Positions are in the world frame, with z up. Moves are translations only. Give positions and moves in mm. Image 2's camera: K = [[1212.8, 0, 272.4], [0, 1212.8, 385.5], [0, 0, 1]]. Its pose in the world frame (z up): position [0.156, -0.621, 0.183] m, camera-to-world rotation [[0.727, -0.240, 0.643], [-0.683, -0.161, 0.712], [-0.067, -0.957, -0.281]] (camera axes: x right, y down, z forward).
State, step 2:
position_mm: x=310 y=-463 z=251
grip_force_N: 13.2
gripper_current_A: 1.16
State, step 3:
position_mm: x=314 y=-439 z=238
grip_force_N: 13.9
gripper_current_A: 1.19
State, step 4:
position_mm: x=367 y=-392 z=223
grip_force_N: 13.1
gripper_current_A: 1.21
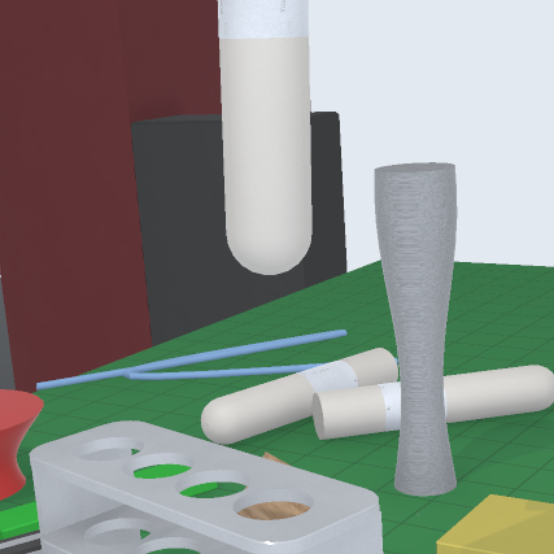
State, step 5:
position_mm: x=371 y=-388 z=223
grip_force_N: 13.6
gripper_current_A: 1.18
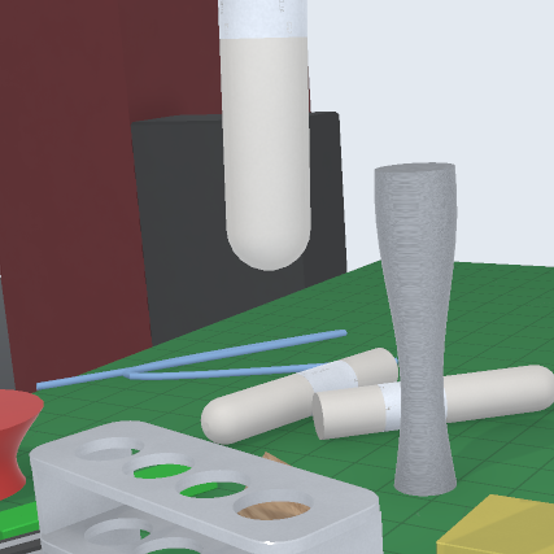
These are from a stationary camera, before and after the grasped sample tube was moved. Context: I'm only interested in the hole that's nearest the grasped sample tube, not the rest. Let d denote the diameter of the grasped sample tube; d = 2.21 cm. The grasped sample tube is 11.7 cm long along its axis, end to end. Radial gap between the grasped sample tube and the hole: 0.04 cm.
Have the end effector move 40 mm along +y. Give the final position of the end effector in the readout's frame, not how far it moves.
x=371 y=-348 z=223
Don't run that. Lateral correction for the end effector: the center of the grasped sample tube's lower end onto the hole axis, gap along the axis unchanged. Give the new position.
x=368 y=-387 z=223
